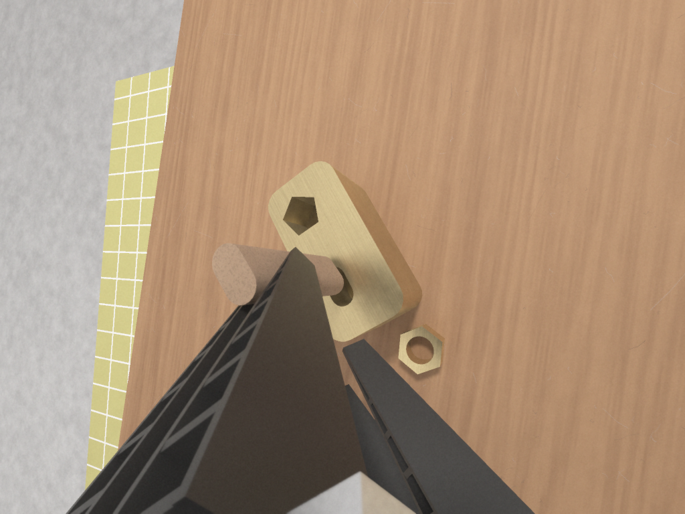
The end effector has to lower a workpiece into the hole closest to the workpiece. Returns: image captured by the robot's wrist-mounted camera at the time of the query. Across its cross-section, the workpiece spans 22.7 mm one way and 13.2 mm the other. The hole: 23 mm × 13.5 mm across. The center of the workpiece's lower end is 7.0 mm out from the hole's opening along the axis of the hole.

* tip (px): (327, 275)
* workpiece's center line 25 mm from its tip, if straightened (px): (304, 275)
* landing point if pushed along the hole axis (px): (332, 275)
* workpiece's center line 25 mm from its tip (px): (304, 275)
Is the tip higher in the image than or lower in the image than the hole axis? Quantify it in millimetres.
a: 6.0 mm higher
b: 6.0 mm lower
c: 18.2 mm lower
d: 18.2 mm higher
a
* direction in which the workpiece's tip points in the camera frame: [0.39, 0.06, 0.92]
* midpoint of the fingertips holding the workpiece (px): (289, 269)
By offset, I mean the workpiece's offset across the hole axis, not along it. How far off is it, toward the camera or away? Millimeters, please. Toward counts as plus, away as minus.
-2.9 mm
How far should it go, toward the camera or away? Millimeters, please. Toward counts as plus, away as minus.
+2.9 mm
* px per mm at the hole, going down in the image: 1.8
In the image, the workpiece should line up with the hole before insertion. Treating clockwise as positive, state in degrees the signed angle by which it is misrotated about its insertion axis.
-7°
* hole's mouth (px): (337, 286)
